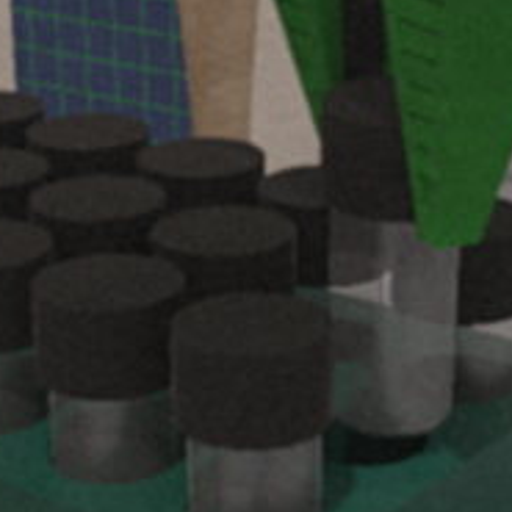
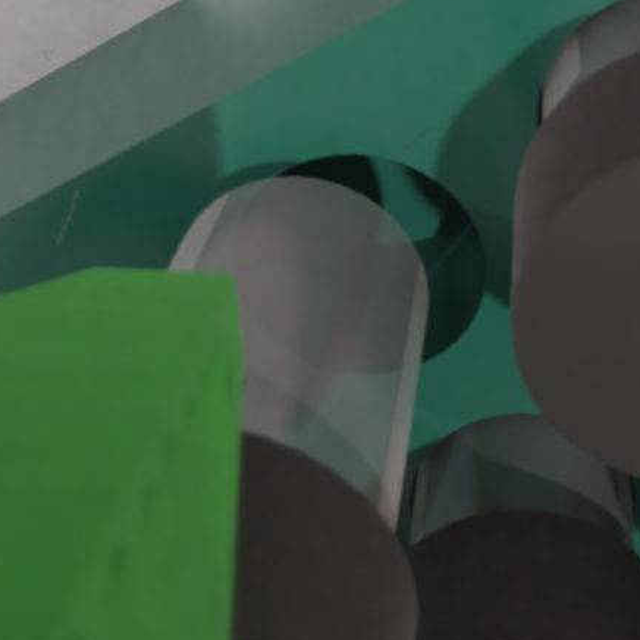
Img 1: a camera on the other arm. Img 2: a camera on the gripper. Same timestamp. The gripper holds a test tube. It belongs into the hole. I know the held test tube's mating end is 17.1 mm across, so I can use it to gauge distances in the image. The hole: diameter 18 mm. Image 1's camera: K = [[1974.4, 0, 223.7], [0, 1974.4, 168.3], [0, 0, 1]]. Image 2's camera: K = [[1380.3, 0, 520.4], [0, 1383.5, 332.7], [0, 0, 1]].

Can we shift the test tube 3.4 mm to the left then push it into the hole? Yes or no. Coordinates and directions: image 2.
No. That move goes the wrong way. Tilt the test tube's rear end 3° further from the camera, pivoting on its leading end. Shift the test tube 3.4 mm to the right. Then slide it straight in.
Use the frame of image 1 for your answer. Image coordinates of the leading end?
(388, 410)
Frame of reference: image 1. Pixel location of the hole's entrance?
(363, 437)
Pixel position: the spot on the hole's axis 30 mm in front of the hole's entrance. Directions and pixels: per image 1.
(363, 234)
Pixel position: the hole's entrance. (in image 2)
(359, 269)
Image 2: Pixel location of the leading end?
(304, 287)
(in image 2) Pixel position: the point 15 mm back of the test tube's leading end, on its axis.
(266, 404)
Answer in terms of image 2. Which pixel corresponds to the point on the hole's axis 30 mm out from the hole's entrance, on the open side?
(297, 557)
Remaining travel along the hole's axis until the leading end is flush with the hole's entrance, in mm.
3.7 mm
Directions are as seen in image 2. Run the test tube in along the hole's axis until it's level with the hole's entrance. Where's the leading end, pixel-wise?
(311, 259)
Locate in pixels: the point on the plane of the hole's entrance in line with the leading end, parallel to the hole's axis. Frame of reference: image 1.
(387, 435)
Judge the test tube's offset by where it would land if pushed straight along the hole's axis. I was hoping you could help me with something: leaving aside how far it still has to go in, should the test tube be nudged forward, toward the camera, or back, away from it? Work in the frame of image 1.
forward
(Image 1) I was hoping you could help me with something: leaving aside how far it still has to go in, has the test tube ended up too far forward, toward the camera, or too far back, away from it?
back
